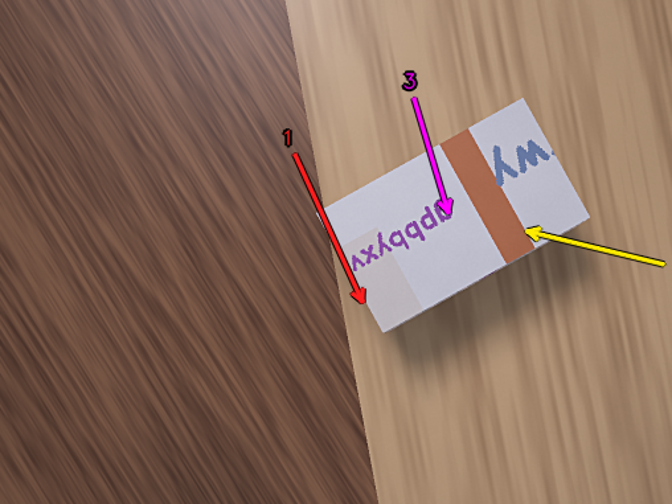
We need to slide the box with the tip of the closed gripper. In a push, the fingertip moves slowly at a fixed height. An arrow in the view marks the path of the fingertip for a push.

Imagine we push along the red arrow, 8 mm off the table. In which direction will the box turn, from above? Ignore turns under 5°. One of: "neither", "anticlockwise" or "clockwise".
anticlockwise
